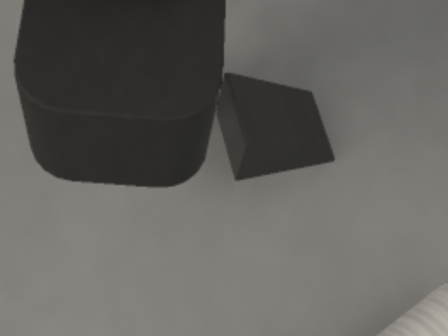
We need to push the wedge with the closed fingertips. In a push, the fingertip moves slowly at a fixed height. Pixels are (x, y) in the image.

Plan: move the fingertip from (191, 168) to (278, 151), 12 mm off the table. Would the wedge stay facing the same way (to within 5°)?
No

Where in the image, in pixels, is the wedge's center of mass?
(264, 127)
